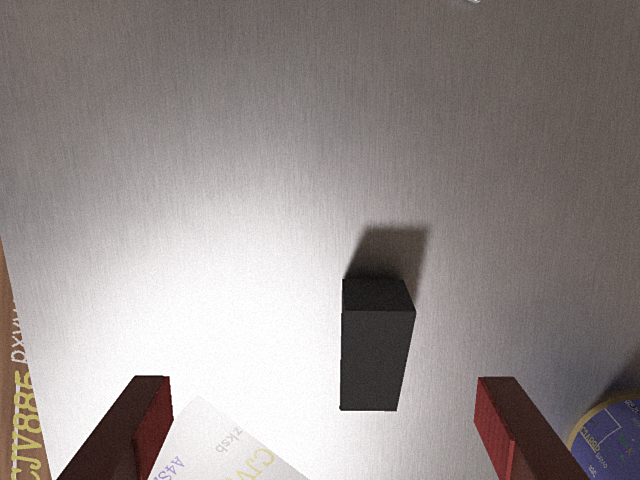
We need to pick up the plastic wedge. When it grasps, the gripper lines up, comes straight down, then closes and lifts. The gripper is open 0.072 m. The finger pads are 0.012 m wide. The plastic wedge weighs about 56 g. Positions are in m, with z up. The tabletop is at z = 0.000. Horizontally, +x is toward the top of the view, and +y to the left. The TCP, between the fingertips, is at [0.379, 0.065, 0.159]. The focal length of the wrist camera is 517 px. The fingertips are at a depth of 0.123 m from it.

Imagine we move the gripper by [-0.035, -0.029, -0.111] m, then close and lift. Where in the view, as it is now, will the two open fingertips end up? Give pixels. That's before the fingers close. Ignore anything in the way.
[308, 324] and [464, 324]

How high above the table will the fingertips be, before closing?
0.048 m

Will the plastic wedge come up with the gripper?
No.
